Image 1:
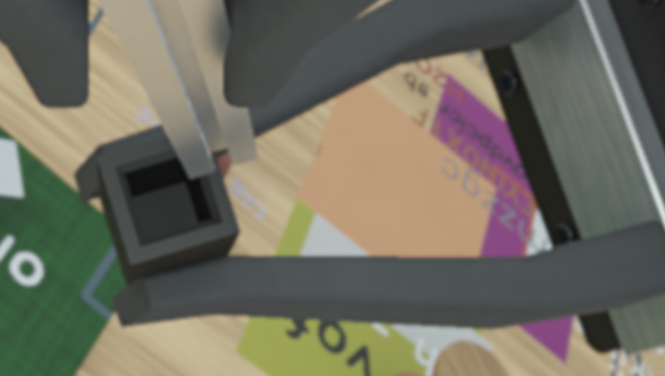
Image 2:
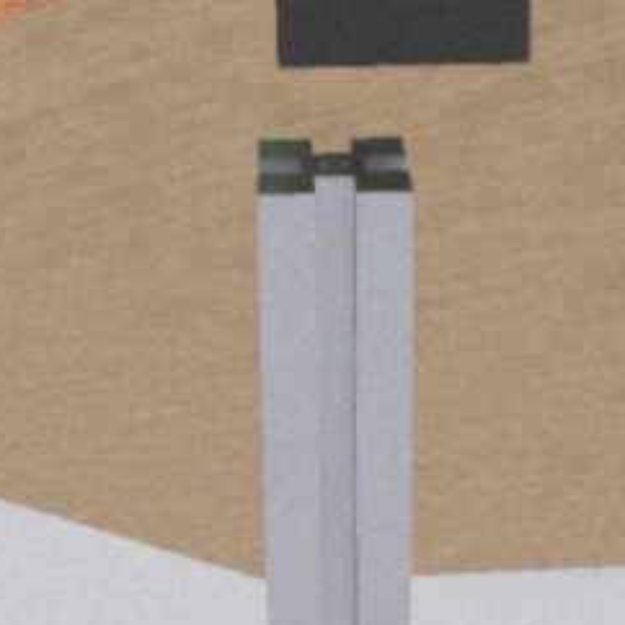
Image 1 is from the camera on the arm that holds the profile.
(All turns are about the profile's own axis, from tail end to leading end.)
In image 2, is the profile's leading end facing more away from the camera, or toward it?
toward

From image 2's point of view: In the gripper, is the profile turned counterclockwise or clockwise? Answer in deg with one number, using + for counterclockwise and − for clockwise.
-14.7
